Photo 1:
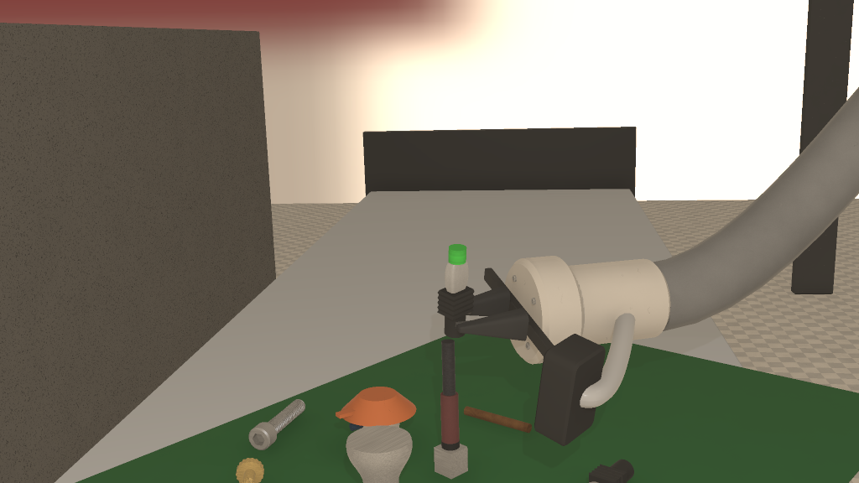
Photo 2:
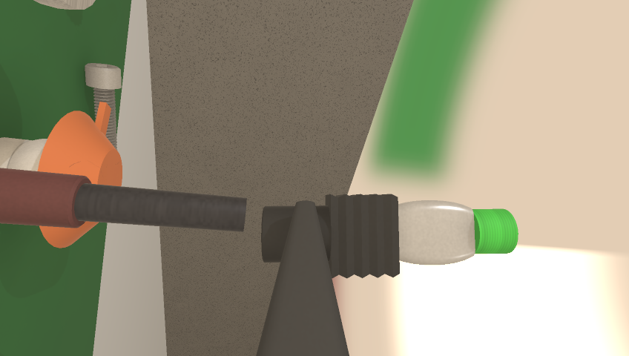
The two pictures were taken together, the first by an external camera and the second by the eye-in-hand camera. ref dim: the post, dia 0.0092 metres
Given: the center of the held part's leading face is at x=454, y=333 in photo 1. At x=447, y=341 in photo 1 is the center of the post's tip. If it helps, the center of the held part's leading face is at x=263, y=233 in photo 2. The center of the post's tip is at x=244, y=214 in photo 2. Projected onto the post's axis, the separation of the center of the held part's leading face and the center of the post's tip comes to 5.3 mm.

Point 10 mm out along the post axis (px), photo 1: x=447, y=327
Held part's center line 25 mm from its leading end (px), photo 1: x=455, y=301
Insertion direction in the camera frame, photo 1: [0.03, 0.98, 0.22]
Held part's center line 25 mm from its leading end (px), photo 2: x=358, y=232
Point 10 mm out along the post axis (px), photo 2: x=282, y=217
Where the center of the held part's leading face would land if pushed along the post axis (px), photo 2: x=243, y=232
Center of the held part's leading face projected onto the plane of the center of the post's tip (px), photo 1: x=454, y=340
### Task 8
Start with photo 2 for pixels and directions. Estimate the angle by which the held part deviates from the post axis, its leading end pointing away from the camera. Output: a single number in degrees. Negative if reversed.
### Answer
+10.1
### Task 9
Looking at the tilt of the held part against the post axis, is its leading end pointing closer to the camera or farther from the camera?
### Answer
Farther
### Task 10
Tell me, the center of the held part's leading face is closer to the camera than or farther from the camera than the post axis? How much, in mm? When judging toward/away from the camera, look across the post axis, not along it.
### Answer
2.0 mm closer
